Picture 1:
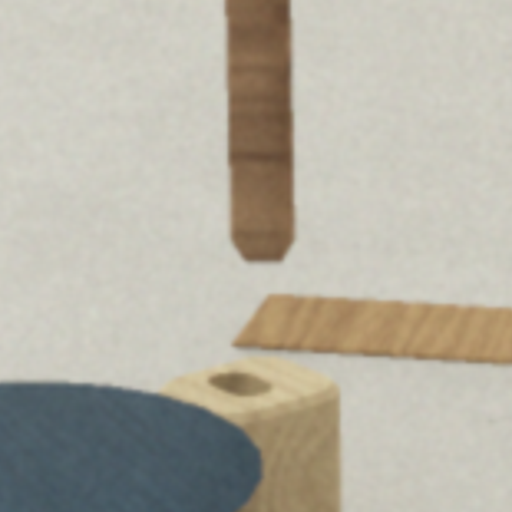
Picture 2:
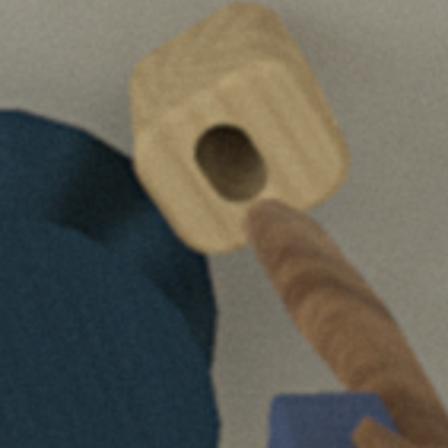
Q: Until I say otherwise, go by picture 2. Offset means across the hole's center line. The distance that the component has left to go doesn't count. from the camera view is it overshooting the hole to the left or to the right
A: to the right

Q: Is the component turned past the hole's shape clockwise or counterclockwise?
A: counterclockwise

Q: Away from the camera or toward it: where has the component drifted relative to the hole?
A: Away from it

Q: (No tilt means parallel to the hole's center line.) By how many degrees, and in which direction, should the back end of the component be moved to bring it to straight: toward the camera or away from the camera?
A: 11°, away from the camera

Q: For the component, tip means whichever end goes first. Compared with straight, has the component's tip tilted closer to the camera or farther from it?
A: Farther from the camera.

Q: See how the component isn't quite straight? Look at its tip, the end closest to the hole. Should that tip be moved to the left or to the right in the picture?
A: Right

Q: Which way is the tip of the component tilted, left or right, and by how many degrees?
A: Left, 4 degrees
